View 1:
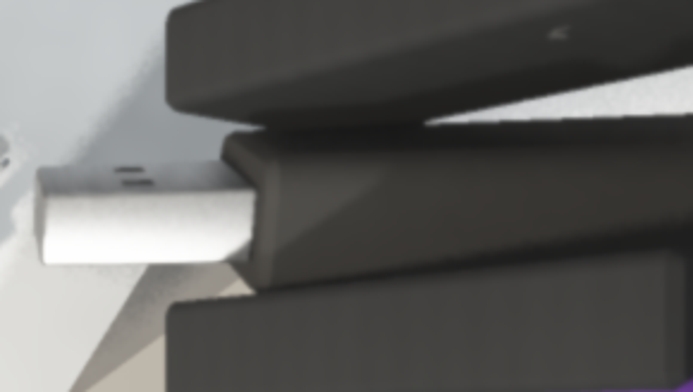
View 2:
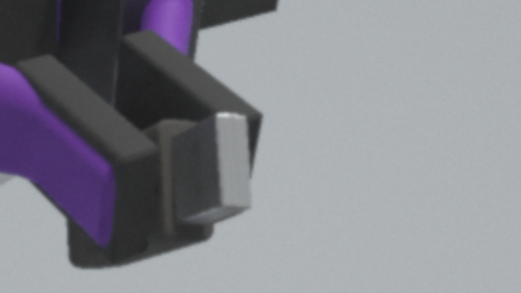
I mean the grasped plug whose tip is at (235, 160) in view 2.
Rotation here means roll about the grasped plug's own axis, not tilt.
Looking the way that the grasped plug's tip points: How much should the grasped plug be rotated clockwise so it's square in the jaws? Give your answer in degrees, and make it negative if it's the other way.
+19.7

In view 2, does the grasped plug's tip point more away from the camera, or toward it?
toward
